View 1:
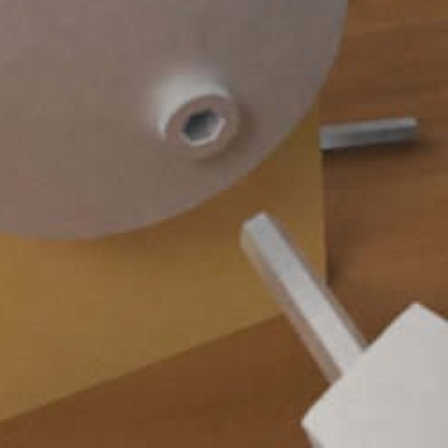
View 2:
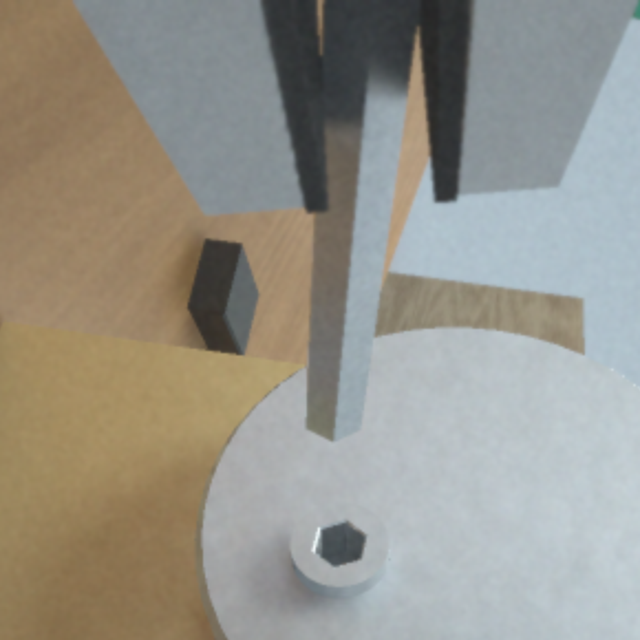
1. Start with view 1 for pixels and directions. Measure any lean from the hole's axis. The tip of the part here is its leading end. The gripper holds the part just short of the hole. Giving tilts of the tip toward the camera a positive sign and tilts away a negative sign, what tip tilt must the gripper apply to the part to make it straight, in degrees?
+5°
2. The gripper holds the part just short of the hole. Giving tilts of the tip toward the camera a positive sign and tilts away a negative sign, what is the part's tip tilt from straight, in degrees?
-5°
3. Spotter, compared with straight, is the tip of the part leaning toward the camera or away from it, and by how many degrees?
Away from the camera, 5°
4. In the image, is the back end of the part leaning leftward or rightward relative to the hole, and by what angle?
Rightward, 4°
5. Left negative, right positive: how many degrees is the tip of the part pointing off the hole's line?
-4°
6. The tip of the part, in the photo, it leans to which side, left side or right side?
left
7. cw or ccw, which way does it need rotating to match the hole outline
cw
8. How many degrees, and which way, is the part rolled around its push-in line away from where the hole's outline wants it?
13° counterclockwise.
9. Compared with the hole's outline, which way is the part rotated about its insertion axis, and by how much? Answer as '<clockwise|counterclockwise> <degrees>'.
counterclockwise 13
